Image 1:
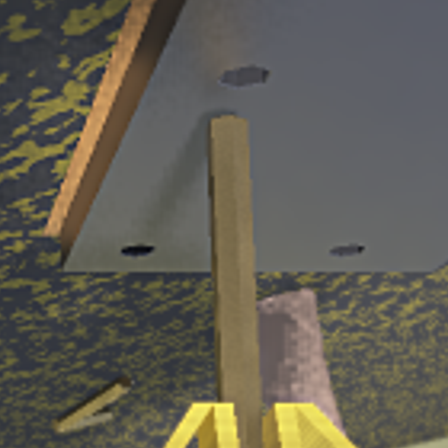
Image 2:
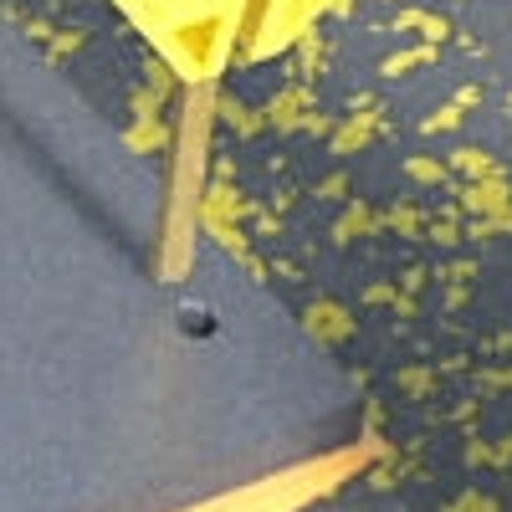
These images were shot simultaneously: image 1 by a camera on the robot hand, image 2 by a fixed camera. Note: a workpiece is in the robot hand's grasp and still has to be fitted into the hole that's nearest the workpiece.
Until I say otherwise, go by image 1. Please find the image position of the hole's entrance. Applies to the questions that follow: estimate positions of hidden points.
(244, 77)
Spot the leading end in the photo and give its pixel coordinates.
(226, 121)
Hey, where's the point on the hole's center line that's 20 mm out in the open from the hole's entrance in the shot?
(260, 286)
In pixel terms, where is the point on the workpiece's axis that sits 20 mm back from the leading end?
(235, 324)
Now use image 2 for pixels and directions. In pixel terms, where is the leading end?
(168, 270)
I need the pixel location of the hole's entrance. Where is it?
(195, 321)
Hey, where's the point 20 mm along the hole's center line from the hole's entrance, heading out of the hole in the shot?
(215, 158)
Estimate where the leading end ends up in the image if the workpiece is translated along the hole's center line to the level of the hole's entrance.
(166, 286)
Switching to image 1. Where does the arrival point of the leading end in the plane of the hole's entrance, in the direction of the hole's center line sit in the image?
(225, 103)
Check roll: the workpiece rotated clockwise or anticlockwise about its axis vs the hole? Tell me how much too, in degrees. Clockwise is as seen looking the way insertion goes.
Unclear from this view: probably between 27° clockwise and 4° anticlockwise. I'd look again from closer, or from another side.
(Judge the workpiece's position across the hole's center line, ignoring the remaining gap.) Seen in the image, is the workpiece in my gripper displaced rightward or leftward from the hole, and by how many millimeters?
Leftward, 1.9 mm
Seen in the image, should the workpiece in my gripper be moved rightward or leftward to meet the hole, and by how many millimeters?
Rightward, 1.9 mm
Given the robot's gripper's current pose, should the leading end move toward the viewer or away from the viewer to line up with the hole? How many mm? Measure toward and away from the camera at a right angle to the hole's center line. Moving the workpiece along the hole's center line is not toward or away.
5.0 mm toward
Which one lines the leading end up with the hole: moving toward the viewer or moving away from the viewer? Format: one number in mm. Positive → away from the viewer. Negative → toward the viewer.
-5.0
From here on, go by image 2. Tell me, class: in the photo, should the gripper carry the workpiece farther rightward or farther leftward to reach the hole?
It should carry it farther rightward.
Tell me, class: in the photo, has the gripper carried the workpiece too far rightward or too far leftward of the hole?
It has carried it too far leftward.
